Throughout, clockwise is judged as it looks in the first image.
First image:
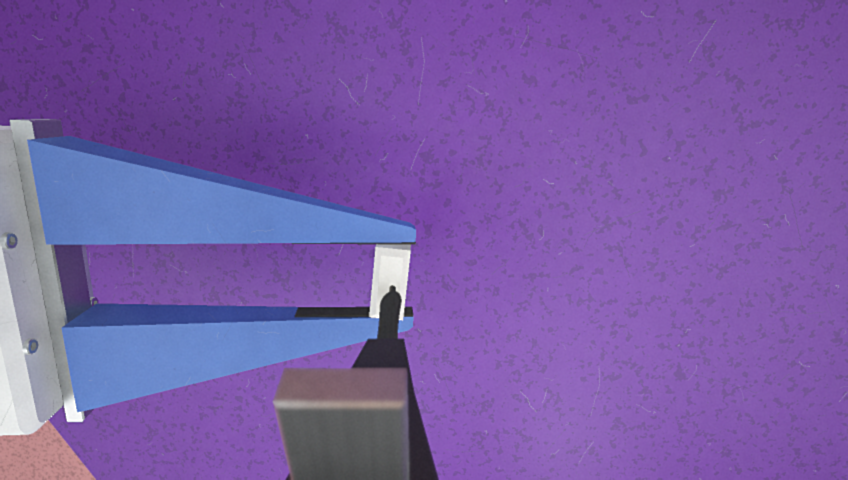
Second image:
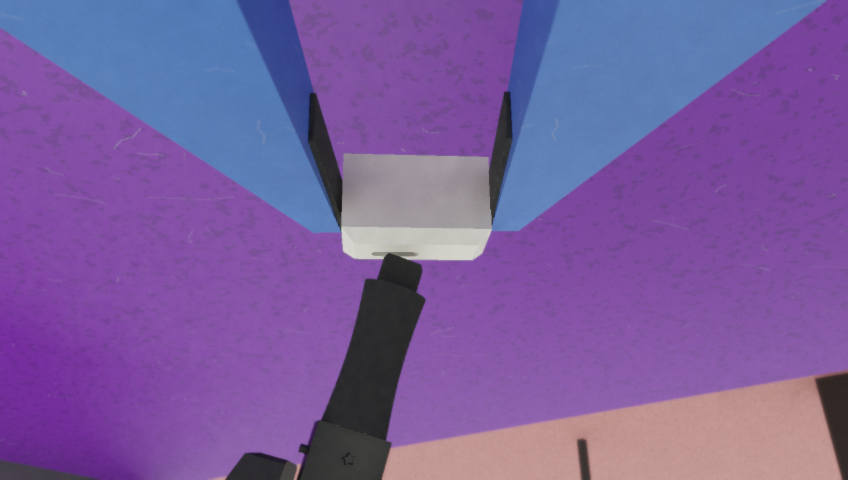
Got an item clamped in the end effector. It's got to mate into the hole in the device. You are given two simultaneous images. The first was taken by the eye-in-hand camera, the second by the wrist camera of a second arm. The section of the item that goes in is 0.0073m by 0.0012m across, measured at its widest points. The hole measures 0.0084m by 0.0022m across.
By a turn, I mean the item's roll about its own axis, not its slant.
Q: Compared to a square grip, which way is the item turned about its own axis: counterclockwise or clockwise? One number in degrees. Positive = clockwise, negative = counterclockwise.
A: +19.5
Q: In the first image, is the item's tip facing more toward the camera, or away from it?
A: Away
